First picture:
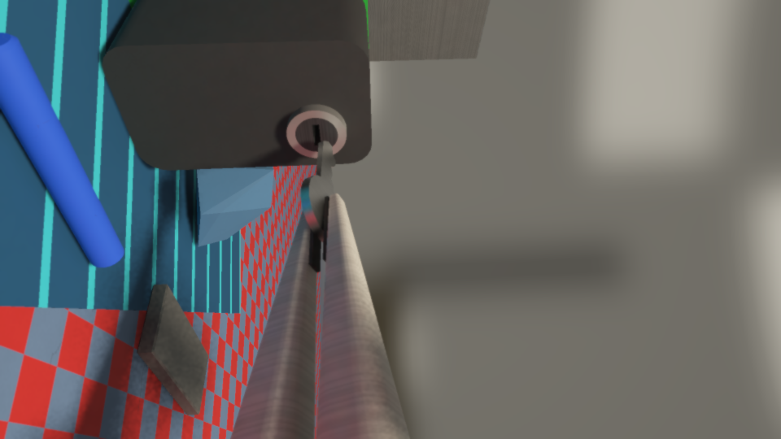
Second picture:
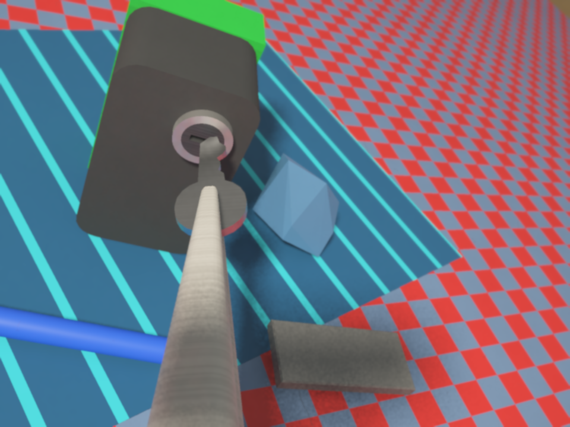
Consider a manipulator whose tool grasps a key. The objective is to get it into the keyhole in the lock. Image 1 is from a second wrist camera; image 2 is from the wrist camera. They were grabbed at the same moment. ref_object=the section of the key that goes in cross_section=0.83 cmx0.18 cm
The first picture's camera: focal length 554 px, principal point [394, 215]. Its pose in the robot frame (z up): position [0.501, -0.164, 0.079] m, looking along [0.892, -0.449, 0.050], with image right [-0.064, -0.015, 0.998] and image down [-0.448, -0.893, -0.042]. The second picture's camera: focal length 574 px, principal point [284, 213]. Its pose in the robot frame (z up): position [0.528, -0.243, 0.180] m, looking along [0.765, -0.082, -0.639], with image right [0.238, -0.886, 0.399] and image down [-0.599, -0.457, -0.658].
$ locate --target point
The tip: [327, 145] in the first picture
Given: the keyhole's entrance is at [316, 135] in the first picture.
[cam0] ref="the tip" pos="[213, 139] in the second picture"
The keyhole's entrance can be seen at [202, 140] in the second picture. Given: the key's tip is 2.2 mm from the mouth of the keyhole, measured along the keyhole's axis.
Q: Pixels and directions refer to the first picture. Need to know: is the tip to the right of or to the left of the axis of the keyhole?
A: Right
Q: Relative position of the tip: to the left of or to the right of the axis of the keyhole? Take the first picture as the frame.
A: Right
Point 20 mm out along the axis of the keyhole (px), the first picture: [314, 174]
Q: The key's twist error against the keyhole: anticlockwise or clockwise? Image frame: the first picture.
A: The twist error is anticlockwise.
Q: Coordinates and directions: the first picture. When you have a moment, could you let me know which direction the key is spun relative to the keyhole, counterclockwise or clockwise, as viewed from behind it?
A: Counterclockwise
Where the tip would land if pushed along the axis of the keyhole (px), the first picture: [328, 141]
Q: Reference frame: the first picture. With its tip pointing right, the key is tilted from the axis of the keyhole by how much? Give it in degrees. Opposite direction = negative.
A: 1
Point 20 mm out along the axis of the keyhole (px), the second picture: [200, 181]
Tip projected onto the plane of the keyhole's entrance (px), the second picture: [213, 135]
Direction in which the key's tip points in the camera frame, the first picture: [-0.04, -0.72, 0.69]
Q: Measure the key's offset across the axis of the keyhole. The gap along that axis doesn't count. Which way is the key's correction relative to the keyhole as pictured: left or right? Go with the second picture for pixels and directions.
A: Left
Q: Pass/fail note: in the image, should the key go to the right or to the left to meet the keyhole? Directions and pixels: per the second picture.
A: To the left
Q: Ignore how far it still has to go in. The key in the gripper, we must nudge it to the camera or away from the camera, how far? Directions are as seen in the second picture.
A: Away from the camera, 2.7 mm.
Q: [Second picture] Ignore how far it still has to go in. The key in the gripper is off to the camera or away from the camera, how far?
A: To the camera, 2.7 mm.
